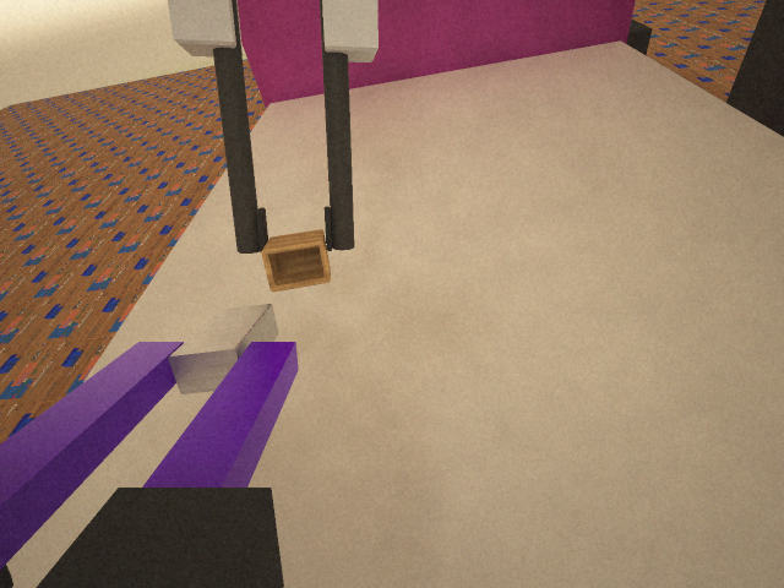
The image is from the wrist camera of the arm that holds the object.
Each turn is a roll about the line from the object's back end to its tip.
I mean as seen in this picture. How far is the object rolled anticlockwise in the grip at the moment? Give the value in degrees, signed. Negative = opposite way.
7
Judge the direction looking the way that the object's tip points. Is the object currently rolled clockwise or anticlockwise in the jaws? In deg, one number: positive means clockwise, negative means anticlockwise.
-7
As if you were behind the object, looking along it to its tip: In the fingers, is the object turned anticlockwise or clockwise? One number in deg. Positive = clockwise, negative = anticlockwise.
-7
